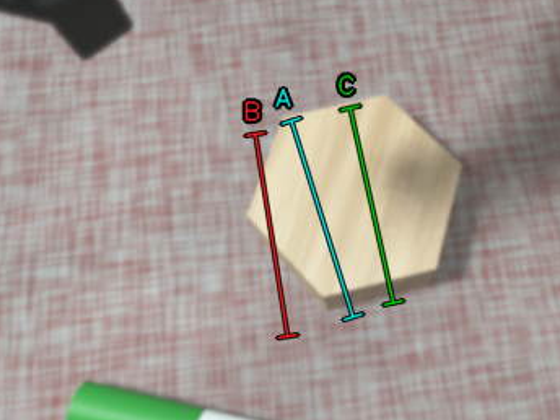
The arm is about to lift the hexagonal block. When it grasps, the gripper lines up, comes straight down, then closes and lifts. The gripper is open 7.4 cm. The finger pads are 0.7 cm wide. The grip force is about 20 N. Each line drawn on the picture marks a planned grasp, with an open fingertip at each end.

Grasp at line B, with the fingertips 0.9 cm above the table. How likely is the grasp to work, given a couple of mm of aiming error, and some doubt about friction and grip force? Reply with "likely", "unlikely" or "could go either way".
unlikely
